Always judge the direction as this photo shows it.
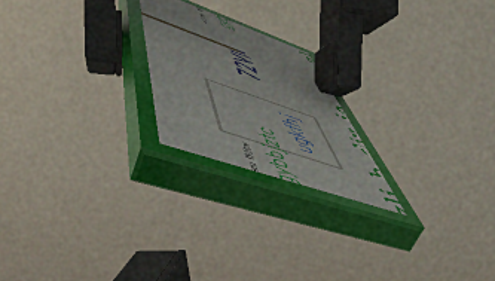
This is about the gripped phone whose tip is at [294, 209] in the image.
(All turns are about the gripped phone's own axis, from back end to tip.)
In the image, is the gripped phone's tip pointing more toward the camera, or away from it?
Toward
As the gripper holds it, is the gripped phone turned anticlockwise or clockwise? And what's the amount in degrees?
15° clockwise
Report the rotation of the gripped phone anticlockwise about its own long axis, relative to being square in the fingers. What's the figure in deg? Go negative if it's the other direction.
-15
